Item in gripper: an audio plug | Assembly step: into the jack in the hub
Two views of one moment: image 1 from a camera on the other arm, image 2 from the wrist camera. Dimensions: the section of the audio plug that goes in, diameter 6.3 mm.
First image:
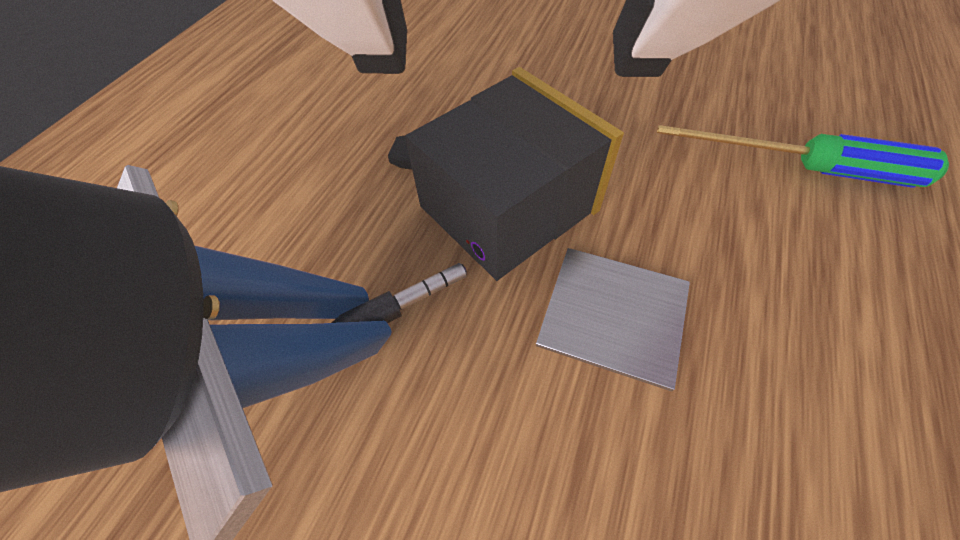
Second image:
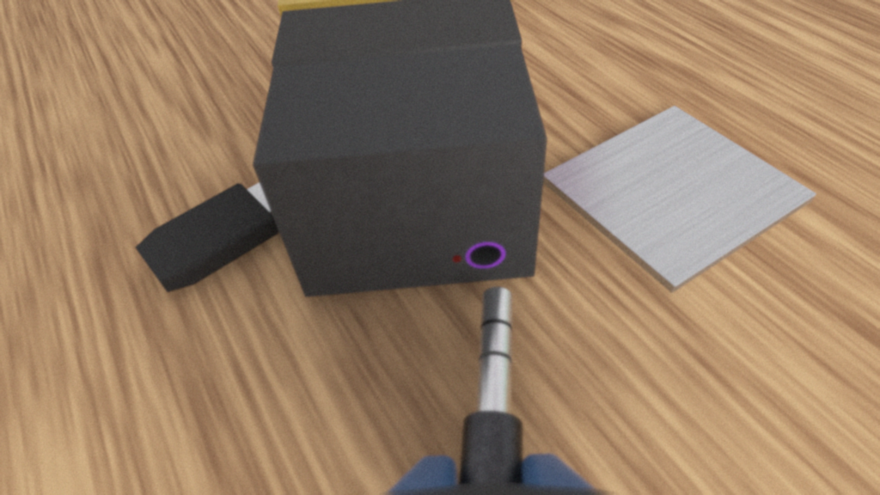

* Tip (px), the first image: x=464, y=268
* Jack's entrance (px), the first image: x=478, y=251
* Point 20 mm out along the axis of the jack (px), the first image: x=438, y=279
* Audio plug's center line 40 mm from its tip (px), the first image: x=370, y=315
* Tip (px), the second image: x=497, y=292
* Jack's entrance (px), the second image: x=485, y=255
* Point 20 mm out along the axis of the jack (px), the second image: x=496, y=332
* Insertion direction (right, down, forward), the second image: [-0.07, -0.75, 0.65]
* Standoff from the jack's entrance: 9 mm
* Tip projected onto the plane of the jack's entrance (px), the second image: x=492, y=262
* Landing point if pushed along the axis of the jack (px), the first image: x=480, y=257
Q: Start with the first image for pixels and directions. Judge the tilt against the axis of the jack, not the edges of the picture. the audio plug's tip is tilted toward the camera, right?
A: yes
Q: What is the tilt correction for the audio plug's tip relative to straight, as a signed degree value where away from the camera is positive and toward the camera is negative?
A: +3°
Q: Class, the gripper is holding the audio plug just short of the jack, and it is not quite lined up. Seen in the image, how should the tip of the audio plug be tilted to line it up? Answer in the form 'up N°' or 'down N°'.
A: up 8°
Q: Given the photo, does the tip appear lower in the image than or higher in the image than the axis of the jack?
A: Lower
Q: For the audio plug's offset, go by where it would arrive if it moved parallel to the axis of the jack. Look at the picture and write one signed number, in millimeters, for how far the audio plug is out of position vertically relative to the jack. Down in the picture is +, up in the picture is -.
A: +3 mm
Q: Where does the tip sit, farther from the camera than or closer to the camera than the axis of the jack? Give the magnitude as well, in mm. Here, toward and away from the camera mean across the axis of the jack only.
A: Farther, 1 mm
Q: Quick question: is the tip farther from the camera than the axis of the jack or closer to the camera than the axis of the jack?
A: Farther
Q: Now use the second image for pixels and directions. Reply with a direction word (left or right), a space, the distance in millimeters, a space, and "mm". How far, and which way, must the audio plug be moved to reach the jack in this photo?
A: left 1 mm
